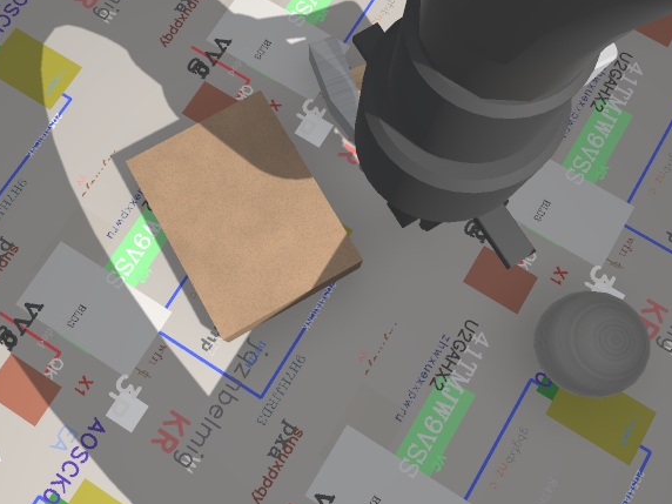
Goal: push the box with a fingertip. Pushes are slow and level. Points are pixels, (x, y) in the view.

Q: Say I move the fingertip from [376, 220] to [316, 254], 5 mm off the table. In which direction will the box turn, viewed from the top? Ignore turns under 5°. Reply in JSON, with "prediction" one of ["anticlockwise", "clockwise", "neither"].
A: {"prediction": "clockwise"}
